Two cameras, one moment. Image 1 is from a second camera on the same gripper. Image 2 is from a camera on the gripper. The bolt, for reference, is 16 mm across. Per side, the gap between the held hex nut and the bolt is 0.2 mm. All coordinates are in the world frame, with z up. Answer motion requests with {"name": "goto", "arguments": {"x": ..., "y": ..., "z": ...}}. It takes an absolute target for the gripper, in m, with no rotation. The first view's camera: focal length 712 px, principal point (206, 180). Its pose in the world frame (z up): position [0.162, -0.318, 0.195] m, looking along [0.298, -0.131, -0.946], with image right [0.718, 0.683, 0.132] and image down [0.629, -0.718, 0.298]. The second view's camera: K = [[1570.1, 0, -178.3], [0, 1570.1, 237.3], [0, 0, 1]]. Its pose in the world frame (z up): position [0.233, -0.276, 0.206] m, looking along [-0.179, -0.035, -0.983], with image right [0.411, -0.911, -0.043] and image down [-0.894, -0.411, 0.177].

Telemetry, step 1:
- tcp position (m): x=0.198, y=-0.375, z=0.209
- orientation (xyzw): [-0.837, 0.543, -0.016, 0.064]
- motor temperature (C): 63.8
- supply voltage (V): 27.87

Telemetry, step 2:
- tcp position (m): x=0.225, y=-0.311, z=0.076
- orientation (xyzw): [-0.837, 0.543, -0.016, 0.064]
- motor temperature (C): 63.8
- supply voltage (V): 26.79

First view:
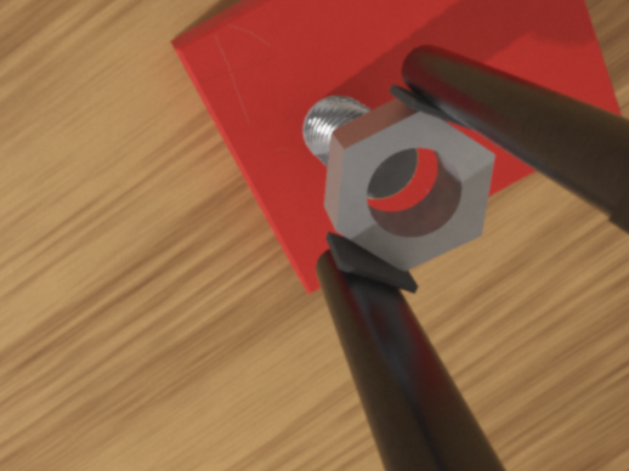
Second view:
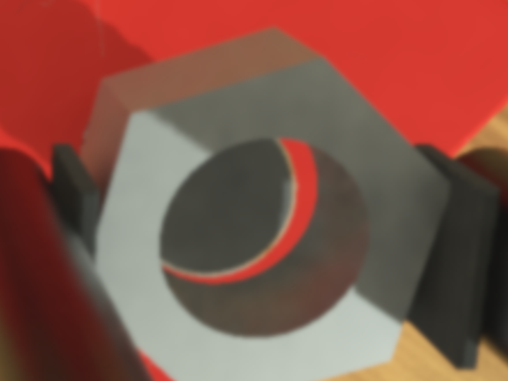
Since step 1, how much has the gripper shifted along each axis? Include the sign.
x=0.027, y=0.064, z=-0.133
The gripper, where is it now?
x=0.225, y=-0.311, z=0.076
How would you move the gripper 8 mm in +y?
{"name": "goto", "arguments": {"x": 0.225, "y": -0.303, "z": 0.076}}
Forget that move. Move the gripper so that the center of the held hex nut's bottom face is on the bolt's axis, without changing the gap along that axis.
{"name": "goto", "arguments": {"x": 0.224, "y": -0.311, "z": 0.076}}
